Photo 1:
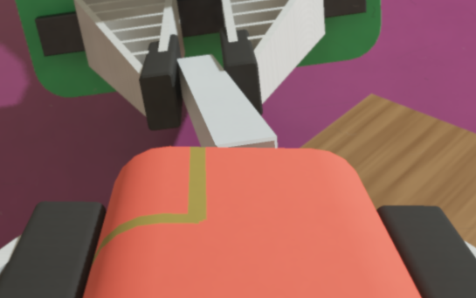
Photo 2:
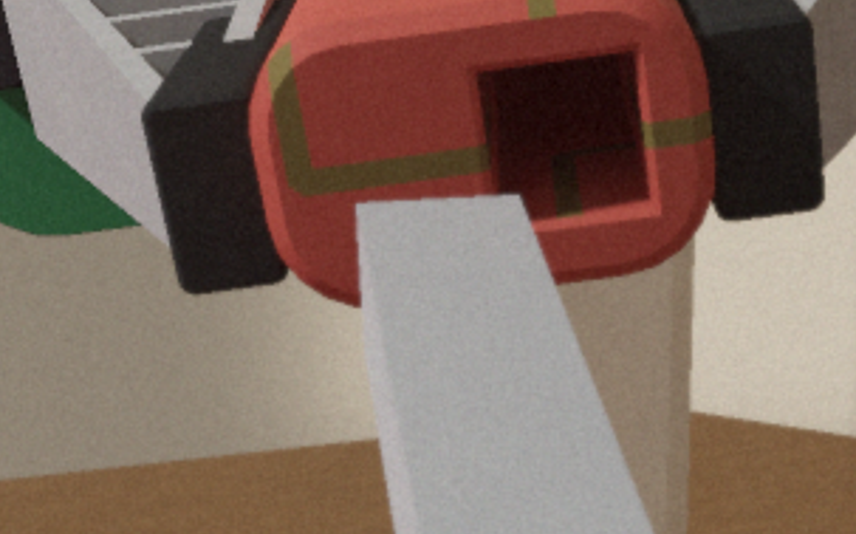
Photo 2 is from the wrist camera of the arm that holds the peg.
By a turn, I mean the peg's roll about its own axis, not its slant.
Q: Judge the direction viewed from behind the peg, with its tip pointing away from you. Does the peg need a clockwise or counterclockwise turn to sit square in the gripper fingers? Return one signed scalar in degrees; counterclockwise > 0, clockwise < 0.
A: -2
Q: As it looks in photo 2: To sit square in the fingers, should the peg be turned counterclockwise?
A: no
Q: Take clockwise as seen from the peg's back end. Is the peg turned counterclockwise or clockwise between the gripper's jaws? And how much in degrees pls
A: counterclockwise, 2°
